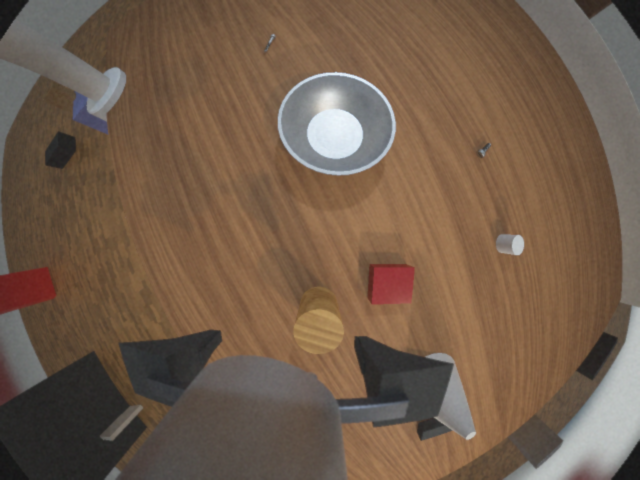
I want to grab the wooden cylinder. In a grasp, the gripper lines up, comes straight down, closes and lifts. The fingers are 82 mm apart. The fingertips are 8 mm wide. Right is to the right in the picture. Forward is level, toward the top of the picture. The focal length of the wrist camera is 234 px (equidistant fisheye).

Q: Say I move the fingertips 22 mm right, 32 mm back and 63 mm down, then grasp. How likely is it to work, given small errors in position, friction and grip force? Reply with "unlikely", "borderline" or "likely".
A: borderline

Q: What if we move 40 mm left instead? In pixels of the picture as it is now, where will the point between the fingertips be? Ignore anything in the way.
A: (223, 336)

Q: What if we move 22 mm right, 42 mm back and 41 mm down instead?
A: (321, 363)
